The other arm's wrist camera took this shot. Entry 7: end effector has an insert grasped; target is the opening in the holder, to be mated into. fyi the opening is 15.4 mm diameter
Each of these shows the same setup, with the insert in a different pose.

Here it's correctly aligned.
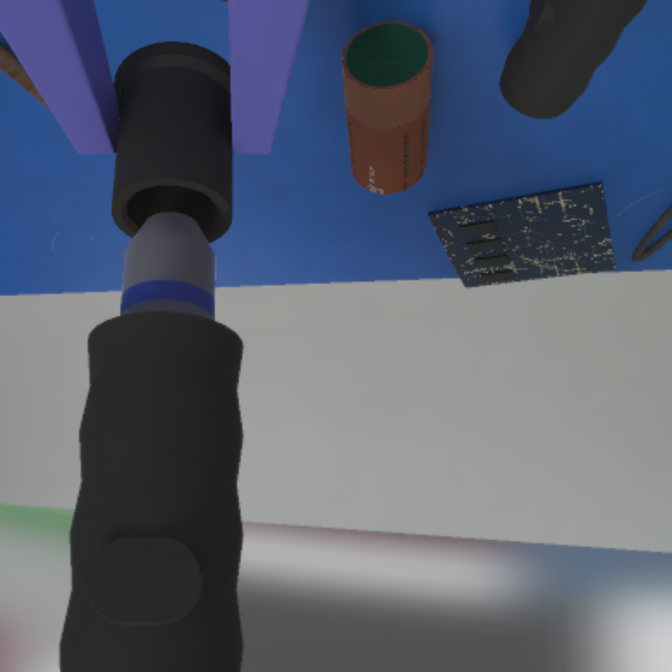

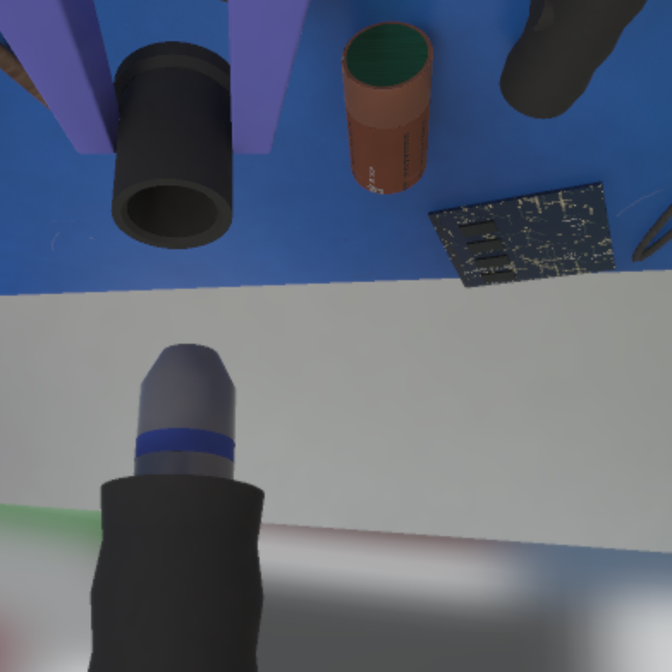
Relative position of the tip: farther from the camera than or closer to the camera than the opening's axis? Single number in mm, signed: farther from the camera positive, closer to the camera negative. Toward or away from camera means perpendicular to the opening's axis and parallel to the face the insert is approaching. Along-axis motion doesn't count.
2.0

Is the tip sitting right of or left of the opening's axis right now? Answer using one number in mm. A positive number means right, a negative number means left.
3.8

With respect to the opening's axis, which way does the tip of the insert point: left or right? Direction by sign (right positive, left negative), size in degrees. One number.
1.0
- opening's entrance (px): (172,216)

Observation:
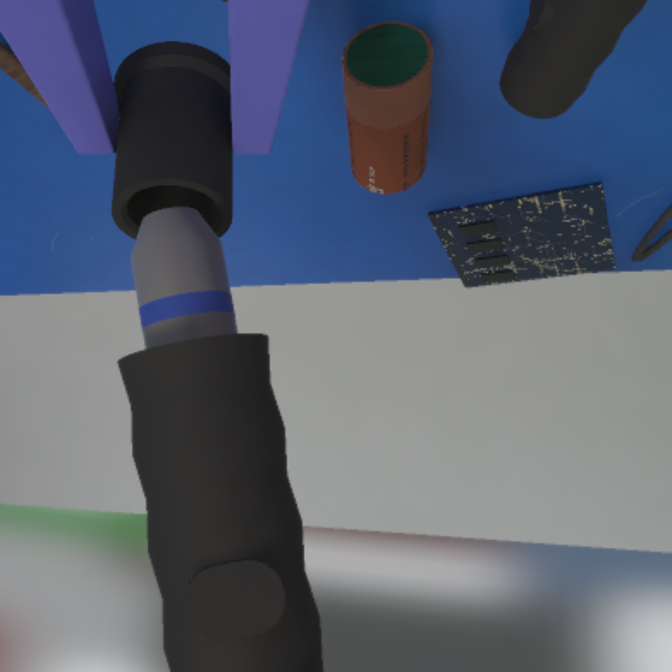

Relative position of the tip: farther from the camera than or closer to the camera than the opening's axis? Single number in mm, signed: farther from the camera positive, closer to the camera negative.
-4.7

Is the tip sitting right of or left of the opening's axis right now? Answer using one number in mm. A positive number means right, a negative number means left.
-0.3

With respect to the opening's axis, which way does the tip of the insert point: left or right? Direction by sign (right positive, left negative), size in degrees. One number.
-12.1
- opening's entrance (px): (172,216)

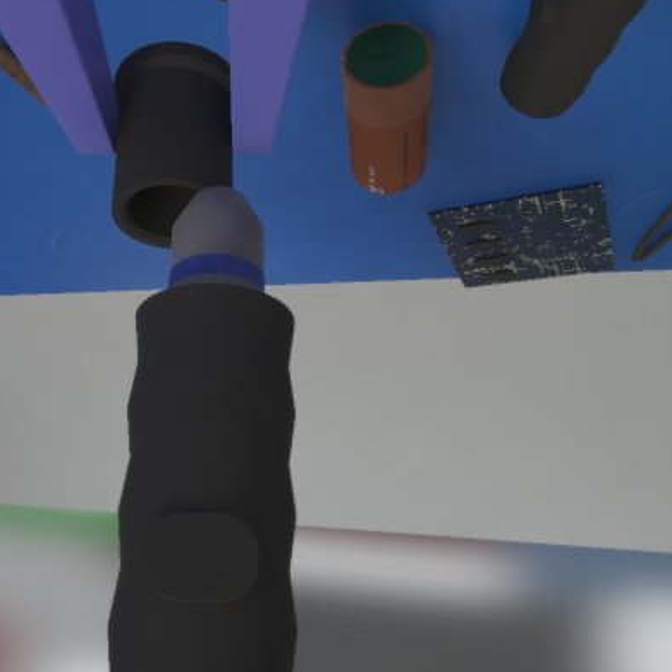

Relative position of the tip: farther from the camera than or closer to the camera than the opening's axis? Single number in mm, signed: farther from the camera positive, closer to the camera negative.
-4.7

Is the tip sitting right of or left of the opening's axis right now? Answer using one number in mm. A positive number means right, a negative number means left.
7.9

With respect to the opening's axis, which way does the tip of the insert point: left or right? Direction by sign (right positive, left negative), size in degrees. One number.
1.2
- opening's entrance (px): (172,216)

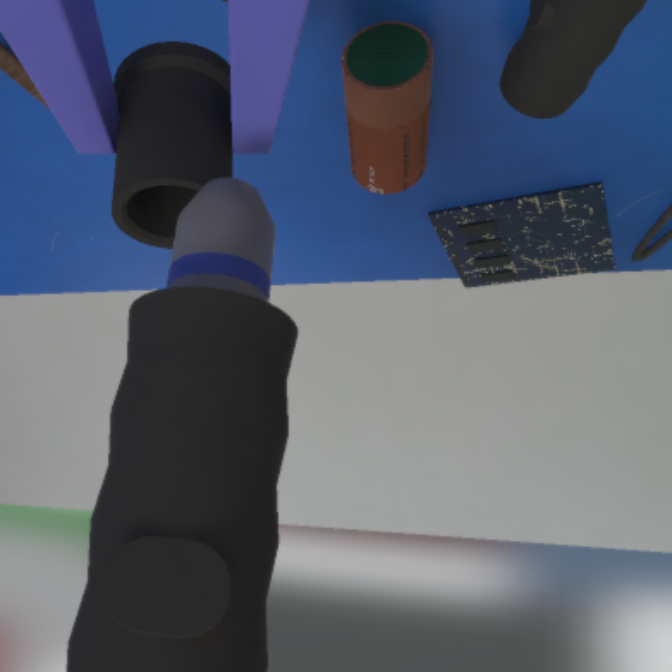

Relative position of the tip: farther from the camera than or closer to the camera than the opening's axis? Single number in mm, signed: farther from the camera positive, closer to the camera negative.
-11.8

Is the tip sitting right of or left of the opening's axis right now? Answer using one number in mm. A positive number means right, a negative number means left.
9.4

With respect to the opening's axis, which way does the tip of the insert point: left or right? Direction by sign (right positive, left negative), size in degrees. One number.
6.1
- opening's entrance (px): (172,216)

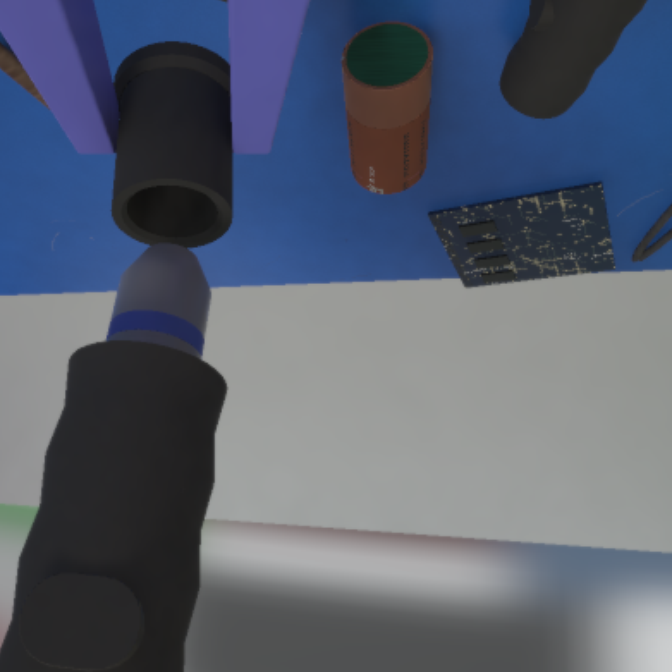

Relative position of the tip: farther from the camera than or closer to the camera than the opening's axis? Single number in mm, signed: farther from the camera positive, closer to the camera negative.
0.1

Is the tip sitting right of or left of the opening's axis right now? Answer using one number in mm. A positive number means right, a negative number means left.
0.2

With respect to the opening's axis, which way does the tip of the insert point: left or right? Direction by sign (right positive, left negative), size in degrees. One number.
7.0
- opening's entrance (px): (172,216)

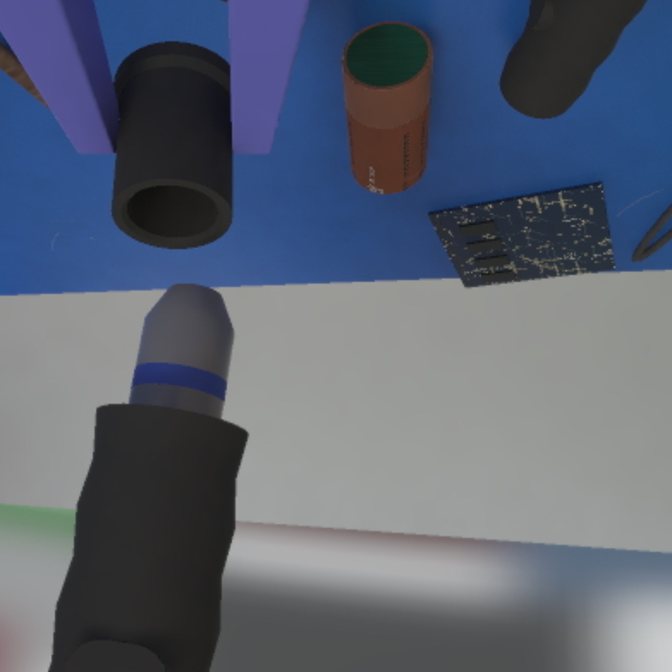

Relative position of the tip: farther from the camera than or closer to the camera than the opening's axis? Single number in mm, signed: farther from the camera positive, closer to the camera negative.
2.4

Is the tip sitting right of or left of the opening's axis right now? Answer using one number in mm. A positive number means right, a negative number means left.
4.4

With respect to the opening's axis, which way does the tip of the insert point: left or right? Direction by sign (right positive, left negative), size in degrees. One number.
7.5
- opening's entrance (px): (172,216)

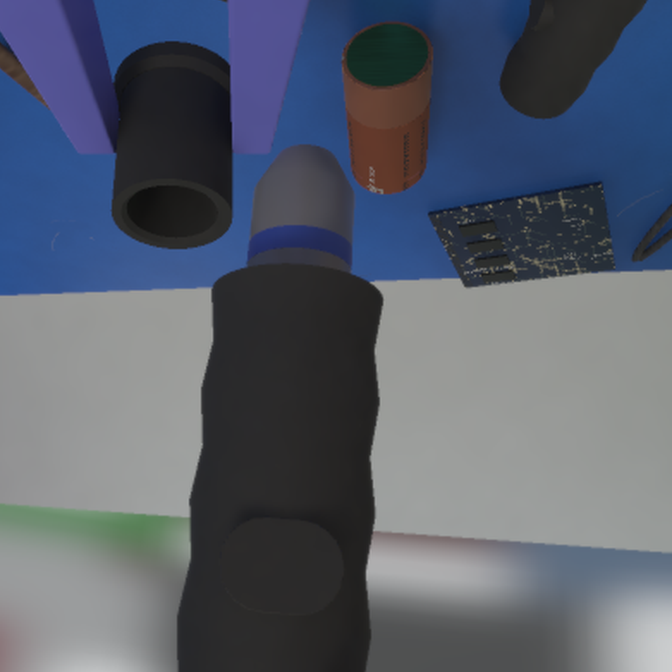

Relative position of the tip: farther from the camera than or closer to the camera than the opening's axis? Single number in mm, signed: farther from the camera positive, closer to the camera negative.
-15.6

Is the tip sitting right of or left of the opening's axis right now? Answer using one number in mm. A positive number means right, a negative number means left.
21.3

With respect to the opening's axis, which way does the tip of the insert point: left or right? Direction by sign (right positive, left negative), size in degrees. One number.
4.9
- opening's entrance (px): (172,216)
